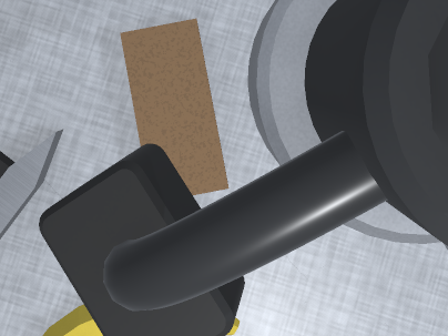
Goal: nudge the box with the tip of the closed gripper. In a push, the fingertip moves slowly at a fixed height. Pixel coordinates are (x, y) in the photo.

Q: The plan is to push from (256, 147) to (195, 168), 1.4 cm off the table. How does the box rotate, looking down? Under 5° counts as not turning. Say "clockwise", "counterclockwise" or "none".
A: clockwise
